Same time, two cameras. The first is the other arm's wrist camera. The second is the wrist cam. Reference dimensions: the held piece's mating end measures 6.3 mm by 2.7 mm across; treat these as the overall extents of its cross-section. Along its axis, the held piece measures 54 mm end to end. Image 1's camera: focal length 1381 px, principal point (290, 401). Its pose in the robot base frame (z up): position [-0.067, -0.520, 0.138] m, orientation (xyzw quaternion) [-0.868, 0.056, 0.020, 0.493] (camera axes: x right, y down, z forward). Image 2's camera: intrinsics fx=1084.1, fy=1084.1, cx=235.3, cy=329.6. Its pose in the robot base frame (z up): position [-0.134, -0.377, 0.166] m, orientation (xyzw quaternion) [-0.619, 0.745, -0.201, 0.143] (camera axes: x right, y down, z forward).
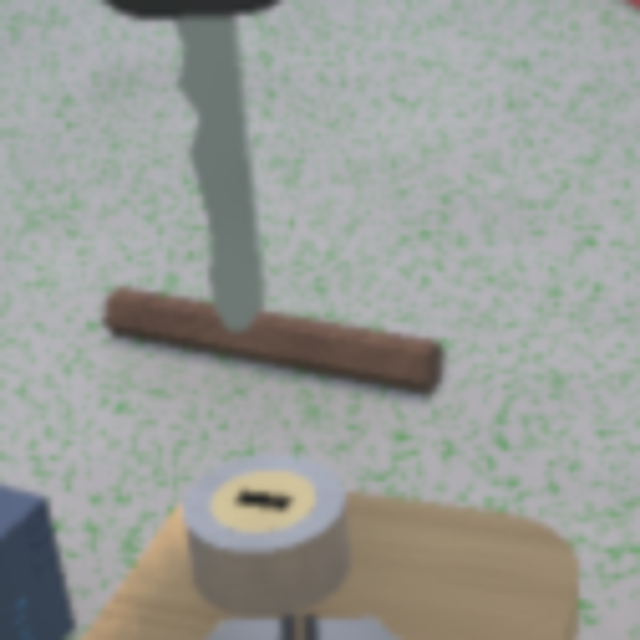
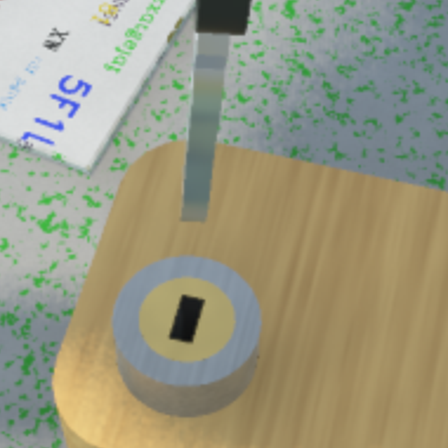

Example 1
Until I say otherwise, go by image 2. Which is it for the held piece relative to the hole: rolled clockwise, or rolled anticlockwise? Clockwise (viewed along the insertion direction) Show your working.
Across its bottom, its midline runs from (180, 213) to (205, 215)
Matched to the hole, that would run from (180, 211) to (205, 217)
So it's rolled about 14° anticlockwise
Answer: anticlockwise

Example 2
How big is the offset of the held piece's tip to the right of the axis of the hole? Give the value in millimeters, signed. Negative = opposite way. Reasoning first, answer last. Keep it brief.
Bottom at (193, 214), hole at (187, 318)
Gap along the axis ≈ 23.5 mm
Pushed straight in, it lands at (192, 320)
Its miss has a component of 5.7 px to the right
Scale that way ≈ 7.9 px/mm
Offset = 5.7 / 7.9 = 0.7 mm
Answer: 0.7

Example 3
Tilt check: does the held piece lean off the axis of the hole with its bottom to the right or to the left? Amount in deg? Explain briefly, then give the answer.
Bottom at (193, 214)
20 mm back along its center line: (206, 88)
If it were straight, that would be at (193, 89)
The difference has a component of 13.2 px to the right
At about 10.92 px/mm, that's 13.2 / 10.92 = 1.2 mm
Its rear end leans asin(1.2 / 20) = 3° that way, so its bottom points to the left
Answer: 3 degrees left

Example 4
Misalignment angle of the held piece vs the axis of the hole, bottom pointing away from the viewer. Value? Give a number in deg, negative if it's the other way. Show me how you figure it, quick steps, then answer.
Bottom at (193, 214)
20 mm back along its center line: (206, 88)
If it were straight, that would be at (193, 89)
The difference has a component of 1.9 px away from the viewer
At about 8.44 px/mm, that's 1.9 / 8.44 = 0.2 mm
Its rear end leans asin(0.2 / 20) = 1° that way, so its bottom points toward the viewer
Answer: -1

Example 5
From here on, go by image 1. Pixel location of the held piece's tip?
(238, 323)

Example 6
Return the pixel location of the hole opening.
(263, 500)

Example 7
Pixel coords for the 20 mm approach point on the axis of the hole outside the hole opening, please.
(245, 348)

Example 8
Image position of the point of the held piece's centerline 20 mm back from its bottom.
(217, 149)

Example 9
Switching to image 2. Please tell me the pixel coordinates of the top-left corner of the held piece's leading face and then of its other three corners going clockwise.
(180, 206), (205, 208), (205, 222), (180, 221)

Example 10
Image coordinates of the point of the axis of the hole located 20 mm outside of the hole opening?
(186, 230)

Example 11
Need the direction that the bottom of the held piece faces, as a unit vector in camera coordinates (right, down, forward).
[-0.10, 0.49, 0.87]

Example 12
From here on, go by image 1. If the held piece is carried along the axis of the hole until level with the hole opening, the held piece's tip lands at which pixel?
(261, 504)

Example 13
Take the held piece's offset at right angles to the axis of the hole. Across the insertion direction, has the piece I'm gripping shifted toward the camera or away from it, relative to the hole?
It has shifted toward the camera.

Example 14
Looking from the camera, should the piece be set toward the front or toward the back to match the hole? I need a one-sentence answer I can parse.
It should be set toward the back.
